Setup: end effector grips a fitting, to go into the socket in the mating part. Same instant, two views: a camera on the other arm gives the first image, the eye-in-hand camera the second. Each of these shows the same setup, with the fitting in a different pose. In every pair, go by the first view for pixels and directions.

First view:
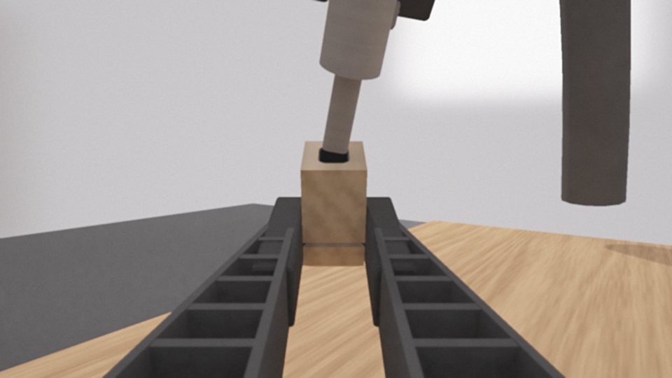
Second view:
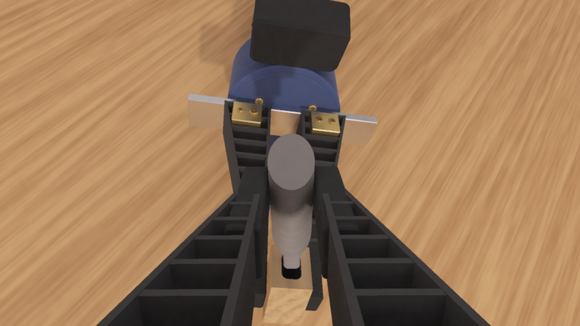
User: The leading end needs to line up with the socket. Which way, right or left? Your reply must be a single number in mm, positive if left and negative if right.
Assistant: 0.3

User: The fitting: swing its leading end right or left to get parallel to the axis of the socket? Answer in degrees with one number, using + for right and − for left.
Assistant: 10

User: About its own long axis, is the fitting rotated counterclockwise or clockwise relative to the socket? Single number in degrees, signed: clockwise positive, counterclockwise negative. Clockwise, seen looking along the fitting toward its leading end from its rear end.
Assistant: 2

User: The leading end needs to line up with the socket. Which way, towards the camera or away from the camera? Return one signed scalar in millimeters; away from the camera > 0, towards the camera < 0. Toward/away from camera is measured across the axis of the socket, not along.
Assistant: 1.7

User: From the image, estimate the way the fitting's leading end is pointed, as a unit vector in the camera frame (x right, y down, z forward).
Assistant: [-0.17, 0.88, 0.43]

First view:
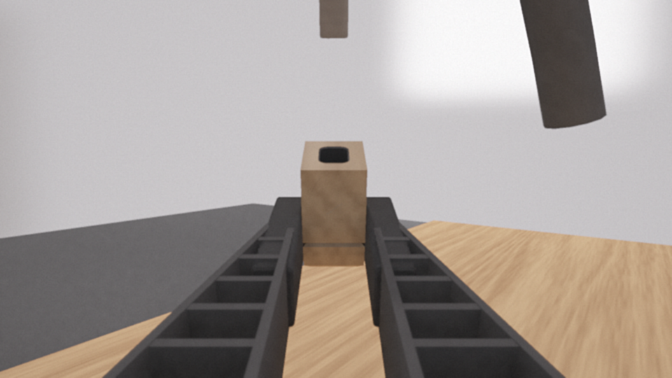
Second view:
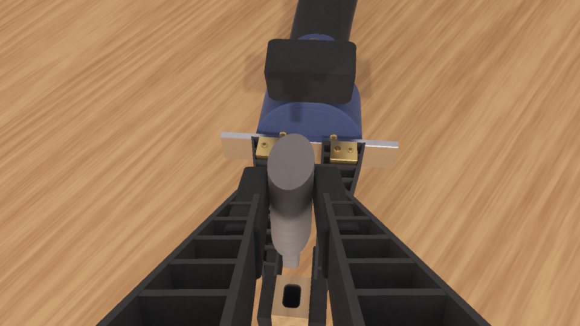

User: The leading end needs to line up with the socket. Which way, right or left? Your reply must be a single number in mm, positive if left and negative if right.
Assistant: 0.0

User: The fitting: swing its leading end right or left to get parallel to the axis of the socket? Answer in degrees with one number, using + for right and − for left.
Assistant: 0

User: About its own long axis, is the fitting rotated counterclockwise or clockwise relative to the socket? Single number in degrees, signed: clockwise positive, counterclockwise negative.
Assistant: 0

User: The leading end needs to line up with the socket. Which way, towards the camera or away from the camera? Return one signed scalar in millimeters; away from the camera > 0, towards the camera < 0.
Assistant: -0.2

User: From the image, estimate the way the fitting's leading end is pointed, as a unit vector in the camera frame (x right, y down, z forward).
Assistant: [0.00, 0.90, 0.44]

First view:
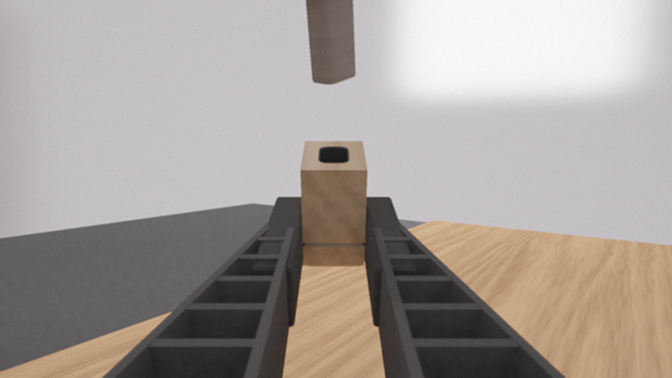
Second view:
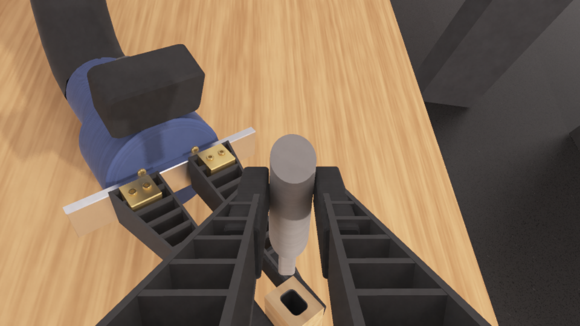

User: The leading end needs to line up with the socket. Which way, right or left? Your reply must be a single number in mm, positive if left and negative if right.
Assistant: 0.1

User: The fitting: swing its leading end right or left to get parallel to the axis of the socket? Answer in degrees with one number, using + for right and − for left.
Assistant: -3

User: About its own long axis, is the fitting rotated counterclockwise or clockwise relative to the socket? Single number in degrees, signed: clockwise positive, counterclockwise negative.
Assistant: 40

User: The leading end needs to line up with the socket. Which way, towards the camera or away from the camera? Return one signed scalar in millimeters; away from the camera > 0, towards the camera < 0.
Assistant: 4.9

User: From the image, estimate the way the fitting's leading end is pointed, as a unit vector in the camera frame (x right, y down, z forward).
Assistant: [0.06, 0.88, 0.46]

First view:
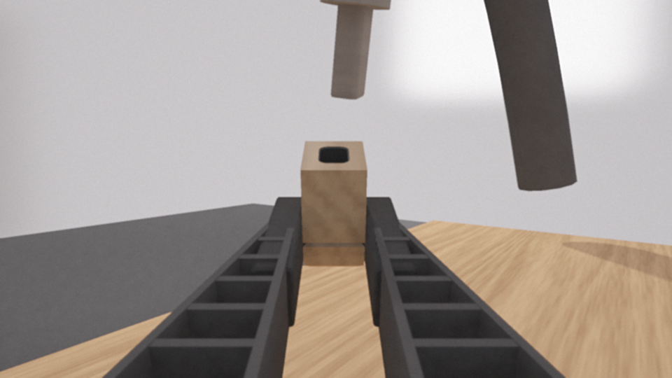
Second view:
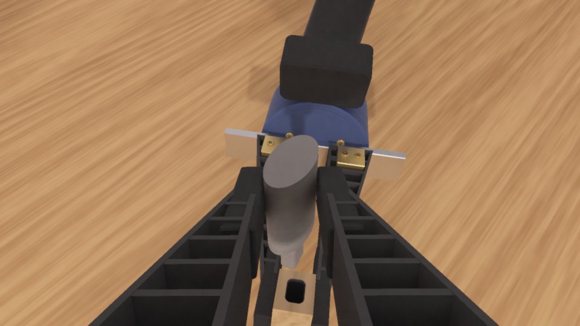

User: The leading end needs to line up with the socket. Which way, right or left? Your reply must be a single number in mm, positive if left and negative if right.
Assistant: 3.4

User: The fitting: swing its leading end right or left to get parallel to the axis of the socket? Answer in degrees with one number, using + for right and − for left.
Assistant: 5

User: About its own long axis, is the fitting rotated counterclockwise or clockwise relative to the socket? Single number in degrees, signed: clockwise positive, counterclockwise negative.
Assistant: 17

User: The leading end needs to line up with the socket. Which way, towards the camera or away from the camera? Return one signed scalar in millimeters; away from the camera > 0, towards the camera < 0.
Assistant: 3.1

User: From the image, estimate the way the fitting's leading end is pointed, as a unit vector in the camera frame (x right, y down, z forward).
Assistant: [-0.08, 0.93, 0.35]
